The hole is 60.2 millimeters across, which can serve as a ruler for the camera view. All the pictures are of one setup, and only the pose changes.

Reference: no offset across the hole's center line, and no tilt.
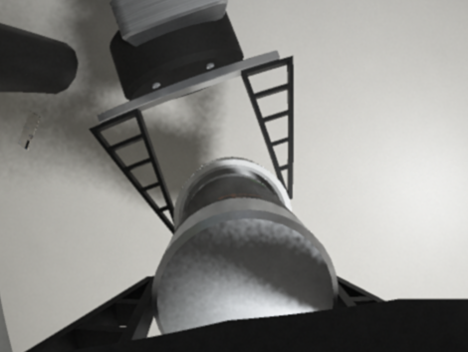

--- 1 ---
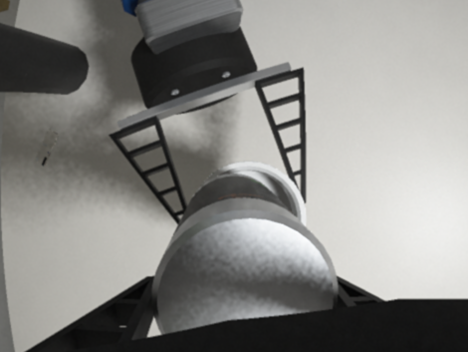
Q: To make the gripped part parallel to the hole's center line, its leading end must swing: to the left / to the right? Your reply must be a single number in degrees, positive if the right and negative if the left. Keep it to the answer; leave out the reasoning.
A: 2

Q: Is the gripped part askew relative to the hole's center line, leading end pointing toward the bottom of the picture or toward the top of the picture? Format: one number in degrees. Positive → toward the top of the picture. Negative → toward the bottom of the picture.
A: 7
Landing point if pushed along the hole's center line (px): [233, 219]

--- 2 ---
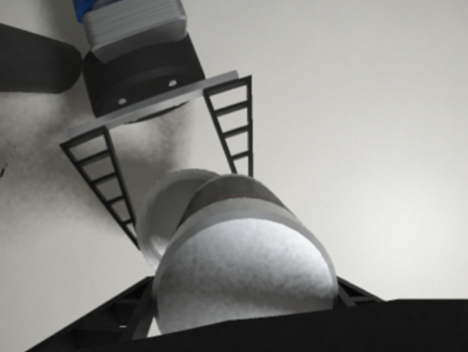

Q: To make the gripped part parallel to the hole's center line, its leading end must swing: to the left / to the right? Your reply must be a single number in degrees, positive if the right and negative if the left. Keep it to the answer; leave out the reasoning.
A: -4

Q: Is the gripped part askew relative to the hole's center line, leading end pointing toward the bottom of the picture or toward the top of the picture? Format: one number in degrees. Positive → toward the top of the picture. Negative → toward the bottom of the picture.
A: 9
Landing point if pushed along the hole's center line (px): [232, 219]

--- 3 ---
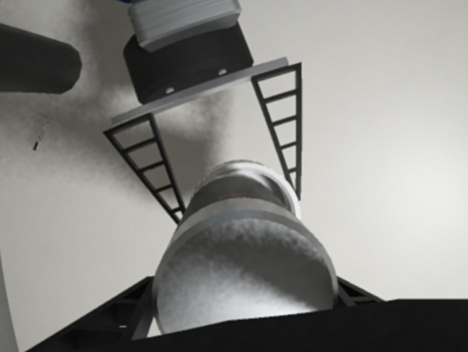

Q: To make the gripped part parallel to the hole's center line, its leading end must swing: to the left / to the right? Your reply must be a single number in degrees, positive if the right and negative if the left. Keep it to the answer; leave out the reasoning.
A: 0

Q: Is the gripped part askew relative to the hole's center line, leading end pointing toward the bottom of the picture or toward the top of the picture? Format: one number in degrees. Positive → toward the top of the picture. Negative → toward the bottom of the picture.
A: 0
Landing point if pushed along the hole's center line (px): [232, 216]

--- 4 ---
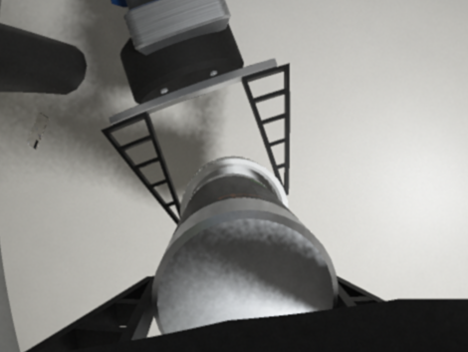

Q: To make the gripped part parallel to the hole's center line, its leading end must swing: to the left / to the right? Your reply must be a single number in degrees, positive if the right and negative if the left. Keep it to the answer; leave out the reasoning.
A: 0

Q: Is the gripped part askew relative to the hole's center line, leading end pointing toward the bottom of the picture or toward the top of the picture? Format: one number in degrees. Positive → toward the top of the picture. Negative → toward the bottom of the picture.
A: 0
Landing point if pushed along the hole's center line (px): [230, 212]

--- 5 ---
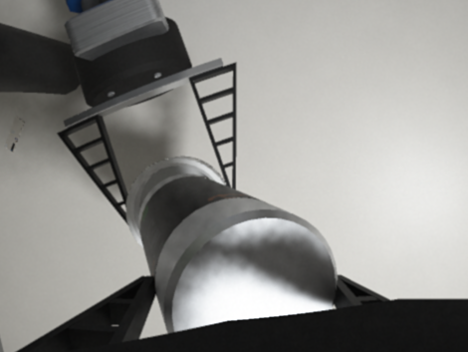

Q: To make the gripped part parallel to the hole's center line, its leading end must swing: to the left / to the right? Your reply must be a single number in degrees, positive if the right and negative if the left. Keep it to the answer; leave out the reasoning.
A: 16

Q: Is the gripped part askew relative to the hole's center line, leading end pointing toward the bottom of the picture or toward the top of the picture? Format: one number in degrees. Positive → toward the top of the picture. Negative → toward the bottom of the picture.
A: 0
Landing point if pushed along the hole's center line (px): [190, 211]

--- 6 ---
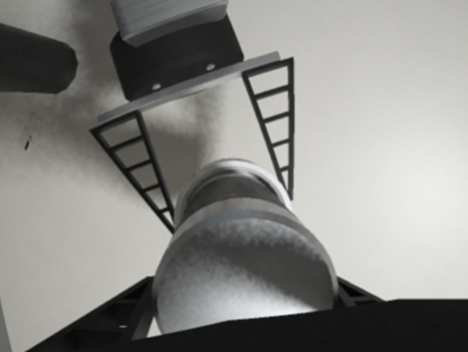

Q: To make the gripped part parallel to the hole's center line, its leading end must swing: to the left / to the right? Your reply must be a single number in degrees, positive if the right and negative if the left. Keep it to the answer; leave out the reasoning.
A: 0

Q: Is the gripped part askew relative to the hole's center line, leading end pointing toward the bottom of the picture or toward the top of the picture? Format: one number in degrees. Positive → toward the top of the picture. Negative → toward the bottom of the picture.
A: 0
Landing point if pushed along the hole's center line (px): [232, 219]

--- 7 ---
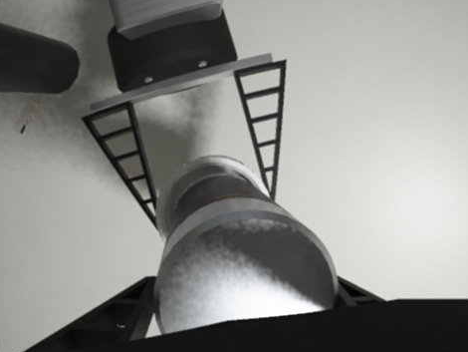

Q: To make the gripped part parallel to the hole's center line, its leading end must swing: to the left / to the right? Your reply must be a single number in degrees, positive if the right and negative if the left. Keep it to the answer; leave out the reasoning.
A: 4

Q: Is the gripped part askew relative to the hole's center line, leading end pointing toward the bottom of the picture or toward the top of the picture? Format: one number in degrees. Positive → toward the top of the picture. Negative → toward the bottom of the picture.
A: 0
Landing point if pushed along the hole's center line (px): [220, 217]
